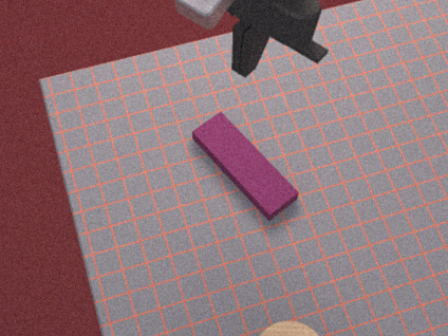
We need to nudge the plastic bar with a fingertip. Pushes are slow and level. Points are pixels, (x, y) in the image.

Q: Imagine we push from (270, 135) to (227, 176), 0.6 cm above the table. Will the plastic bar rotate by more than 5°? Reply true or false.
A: true
